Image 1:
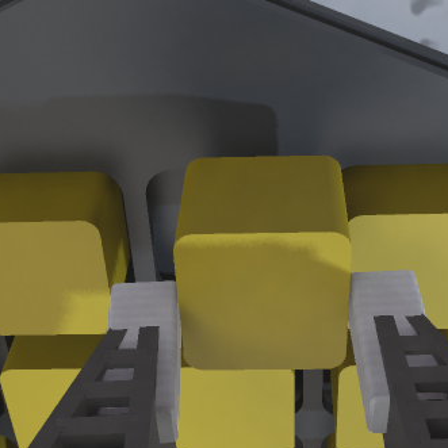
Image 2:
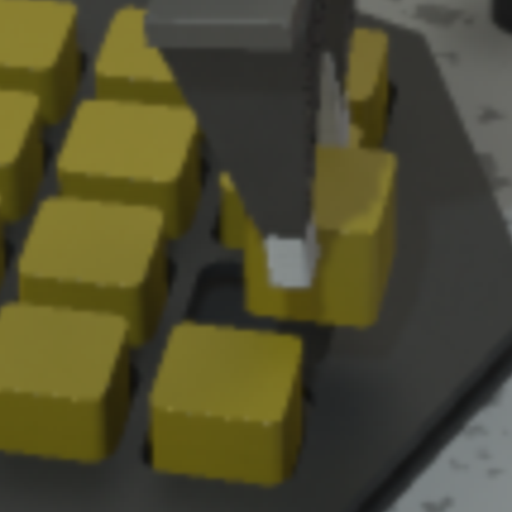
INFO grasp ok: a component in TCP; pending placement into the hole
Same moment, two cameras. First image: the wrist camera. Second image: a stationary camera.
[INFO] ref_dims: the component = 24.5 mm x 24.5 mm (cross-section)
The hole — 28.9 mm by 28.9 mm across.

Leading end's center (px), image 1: (264, 224)
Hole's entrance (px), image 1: (227, 237)
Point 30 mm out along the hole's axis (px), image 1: (220, 338)
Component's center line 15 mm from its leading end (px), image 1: (263, 276)
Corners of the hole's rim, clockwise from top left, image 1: (142, 170), (305, 166), (304, 298), (158, 300)
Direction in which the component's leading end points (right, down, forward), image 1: [0.03, -0.62, 0.78]
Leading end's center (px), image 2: (320, 279)
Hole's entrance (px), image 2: (261, 313)
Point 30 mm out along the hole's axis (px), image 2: (259, 190)
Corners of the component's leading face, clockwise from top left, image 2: (267, 232), (396, 246), (374, 329), (242, 313)
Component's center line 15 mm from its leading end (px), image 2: (320, 216)
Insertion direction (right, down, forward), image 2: [0.09, 0.78, 0.62]
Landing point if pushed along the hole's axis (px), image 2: (320, 345)
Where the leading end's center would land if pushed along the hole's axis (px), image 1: (264, 176)

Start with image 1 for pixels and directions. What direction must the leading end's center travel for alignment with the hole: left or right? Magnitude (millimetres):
6 mm left

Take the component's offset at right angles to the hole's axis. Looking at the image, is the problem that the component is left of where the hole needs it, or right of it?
It's right of it.

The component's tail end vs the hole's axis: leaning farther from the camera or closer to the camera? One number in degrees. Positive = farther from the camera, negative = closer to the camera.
0

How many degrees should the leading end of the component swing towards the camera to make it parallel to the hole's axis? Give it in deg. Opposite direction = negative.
0

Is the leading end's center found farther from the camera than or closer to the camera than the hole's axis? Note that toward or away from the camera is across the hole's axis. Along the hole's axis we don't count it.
Closer

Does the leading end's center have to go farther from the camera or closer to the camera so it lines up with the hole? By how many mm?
13 mm farther

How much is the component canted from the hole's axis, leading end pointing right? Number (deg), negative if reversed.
0
